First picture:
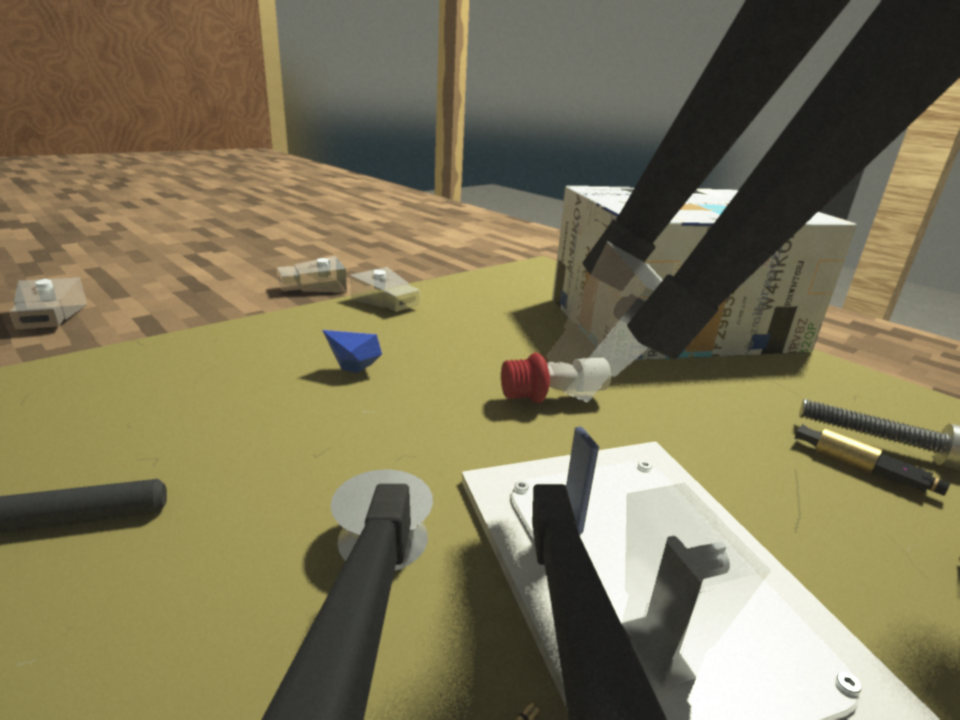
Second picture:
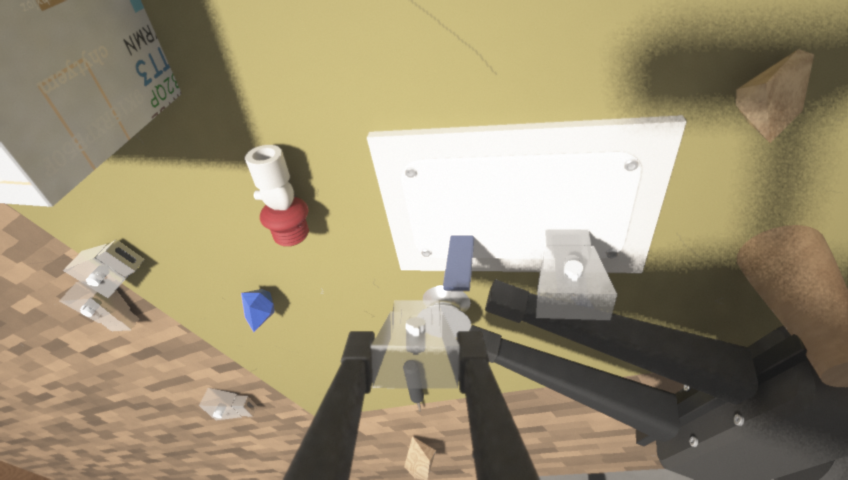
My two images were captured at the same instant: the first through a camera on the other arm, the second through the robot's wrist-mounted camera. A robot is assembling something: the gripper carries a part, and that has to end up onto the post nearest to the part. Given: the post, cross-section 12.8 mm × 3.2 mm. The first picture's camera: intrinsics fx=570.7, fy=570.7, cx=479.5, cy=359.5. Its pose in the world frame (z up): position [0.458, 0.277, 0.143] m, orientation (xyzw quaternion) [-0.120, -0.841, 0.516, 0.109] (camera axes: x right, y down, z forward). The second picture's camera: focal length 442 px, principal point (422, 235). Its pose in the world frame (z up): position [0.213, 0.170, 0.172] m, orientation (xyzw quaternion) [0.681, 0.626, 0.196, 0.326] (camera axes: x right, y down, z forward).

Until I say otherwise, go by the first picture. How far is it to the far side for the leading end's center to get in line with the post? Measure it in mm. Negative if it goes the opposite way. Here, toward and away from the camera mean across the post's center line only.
-14.0
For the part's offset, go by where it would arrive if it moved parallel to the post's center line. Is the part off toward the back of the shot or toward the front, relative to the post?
Toward the back
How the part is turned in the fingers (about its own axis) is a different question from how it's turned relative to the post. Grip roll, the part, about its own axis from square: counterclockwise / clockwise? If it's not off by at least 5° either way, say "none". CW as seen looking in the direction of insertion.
none
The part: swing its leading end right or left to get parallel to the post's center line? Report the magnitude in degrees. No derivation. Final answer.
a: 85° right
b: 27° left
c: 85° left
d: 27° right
d
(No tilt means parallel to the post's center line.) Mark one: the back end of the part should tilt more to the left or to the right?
left
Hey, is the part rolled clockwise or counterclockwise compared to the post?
clockwise
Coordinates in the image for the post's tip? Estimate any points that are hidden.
(586, 437)
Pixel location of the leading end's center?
(566, 378)
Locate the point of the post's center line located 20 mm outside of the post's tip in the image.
(596, 382)
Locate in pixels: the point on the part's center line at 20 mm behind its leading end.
(602, 332)
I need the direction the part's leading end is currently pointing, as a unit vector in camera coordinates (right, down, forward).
[-0.51, 0.75, 0.43]
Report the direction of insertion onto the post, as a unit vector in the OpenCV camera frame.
[-0.06, 0.89, 0.44]
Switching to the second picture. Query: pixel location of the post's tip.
(456, 289)
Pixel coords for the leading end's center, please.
(416, 311)
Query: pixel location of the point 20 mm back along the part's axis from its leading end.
(416, 334)
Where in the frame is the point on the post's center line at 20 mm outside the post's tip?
(452, 325)
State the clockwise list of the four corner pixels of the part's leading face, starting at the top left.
(393, 299), (439, 300), (439, 321), (394, 321)
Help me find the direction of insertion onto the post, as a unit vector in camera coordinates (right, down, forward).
[0.14, -0.69, 0.71]
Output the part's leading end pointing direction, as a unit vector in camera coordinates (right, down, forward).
[0.00, -0.31, 0.95]
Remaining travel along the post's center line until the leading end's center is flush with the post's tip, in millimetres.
12.6 mm
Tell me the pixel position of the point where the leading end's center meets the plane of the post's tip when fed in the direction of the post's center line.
(420, 289)
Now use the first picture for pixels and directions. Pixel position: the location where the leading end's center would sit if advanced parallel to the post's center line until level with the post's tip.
(561, 410)
